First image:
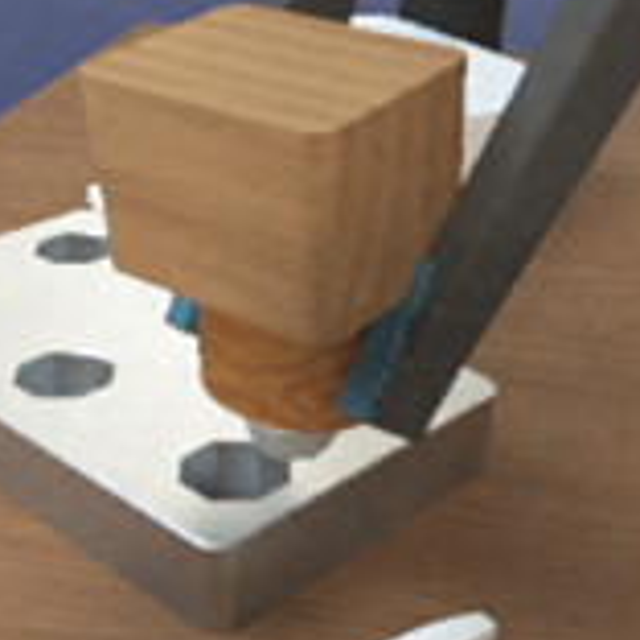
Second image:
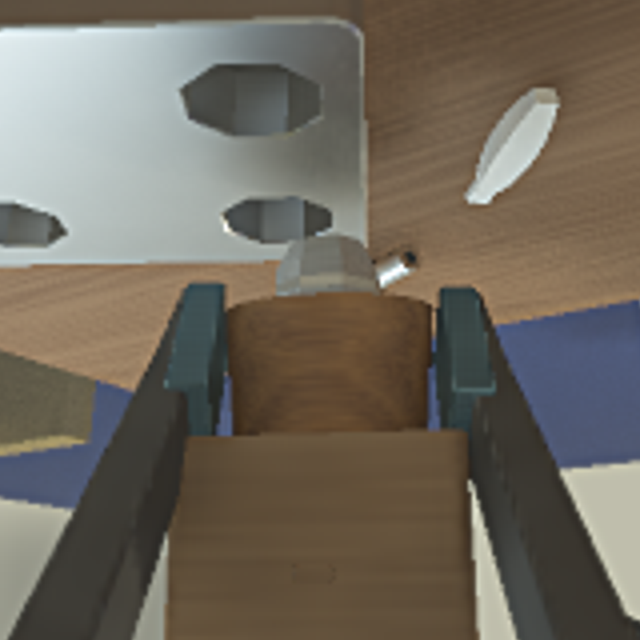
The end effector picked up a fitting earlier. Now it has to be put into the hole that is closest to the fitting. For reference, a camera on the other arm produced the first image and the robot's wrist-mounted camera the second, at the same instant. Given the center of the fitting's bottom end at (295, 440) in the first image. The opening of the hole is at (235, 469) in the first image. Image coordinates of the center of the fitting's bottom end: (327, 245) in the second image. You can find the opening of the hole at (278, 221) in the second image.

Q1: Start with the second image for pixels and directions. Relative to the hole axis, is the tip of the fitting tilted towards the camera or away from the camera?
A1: Towards
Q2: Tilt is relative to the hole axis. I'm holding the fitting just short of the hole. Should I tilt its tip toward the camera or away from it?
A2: Away from the camera.
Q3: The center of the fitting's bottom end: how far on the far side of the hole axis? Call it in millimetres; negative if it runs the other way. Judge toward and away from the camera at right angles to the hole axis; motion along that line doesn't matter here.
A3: -7.5
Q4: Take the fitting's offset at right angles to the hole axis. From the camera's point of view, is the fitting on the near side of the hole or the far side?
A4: The near side.
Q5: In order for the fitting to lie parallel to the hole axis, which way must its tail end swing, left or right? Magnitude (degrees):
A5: Left, 1°
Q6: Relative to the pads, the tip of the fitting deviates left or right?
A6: Left
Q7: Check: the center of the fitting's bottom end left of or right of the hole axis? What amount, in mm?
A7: Right, 10.1 mm
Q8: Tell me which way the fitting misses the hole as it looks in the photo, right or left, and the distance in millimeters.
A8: Right, 10.1 millimeters
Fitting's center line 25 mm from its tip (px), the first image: (288, 328)
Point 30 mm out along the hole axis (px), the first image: (231, 334)
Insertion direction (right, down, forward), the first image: [-0.02, 0.79, 0.62]
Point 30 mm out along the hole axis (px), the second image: (275, 361)
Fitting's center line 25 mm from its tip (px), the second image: (329, 371)
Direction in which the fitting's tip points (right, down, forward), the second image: [-0.01, -0.94, 0.33]
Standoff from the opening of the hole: 8.5 mm
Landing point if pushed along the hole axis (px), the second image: (327, 206)
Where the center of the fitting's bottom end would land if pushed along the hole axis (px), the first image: (295, 476)
